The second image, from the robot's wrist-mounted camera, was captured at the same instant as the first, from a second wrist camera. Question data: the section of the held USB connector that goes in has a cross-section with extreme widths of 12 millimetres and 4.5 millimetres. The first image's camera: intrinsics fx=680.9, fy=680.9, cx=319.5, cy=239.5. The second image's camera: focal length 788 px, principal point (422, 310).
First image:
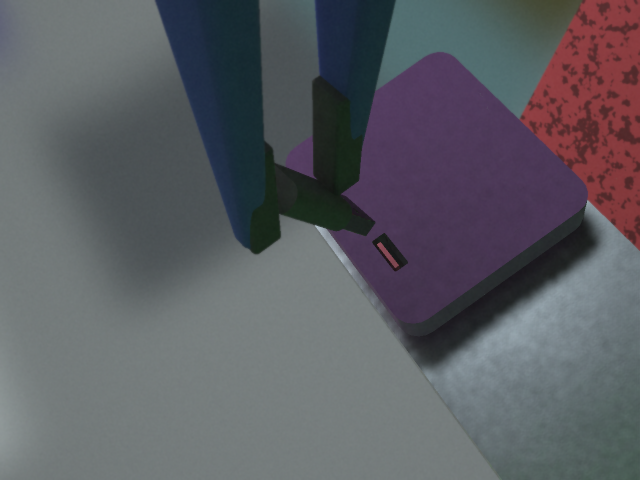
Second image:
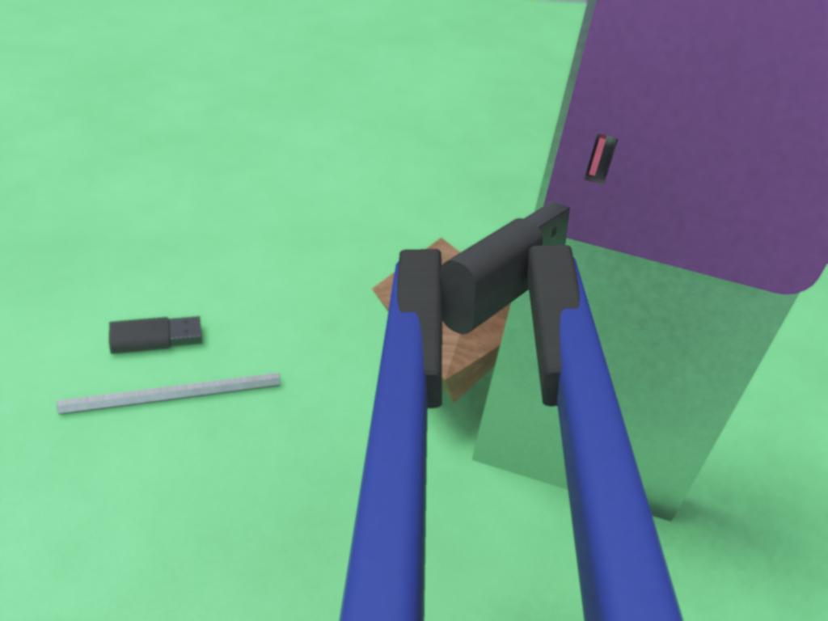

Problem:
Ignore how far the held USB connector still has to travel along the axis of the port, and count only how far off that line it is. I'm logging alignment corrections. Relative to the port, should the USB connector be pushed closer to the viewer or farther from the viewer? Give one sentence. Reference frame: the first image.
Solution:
It should be pushed farther from the viewer.

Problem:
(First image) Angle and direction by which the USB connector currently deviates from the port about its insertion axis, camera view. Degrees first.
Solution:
9.4° counterclockwise

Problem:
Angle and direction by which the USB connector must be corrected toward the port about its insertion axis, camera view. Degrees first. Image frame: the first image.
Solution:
9.4° clockwise

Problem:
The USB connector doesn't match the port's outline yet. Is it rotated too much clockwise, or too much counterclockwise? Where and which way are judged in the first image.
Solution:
It's rotated too much counterclockwise.

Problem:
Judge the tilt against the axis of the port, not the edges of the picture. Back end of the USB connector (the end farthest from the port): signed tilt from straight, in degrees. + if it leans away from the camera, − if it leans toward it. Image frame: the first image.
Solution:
-3.6°

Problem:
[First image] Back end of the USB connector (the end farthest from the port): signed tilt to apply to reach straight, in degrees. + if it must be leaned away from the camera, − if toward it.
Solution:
3.6°

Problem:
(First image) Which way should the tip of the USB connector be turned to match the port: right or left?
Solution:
Left

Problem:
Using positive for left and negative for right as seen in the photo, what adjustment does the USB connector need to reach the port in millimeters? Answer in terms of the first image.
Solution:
-4.7 mm
